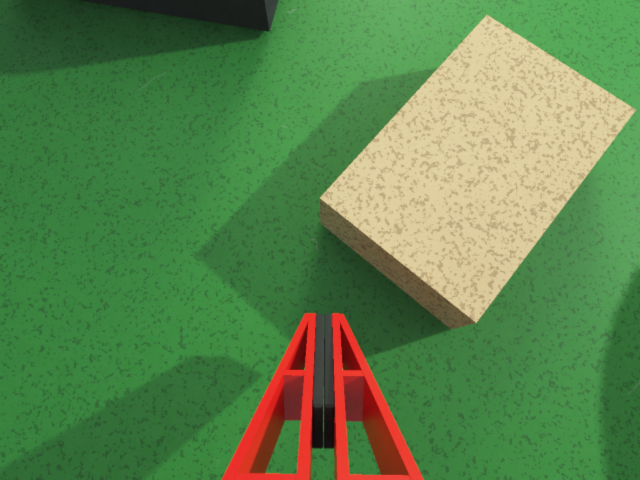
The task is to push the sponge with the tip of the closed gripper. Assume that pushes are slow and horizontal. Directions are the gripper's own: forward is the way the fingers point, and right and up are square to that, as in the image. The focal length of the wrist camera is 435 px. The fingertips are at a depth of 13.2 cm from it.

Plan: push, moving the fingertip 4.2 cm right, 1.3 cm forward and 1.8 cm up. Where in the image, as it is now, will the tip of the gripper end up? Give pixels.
(457, 260)

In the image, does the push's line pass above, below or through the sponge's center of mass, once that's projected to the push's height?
Below it

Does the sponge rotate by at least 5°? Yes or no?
Yes
